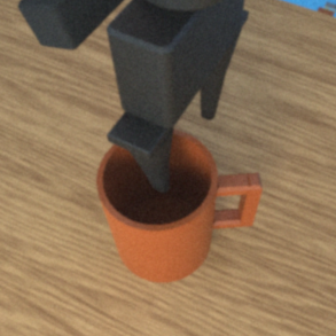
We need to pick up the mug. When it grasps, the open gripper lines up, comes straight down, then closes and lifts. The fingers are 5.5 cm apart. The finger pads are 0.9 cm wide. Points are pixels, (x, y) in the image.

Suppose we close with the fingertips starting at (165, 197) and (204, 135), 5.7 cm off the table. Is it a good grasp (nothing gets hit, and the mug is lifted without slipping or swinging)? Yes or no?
Yes
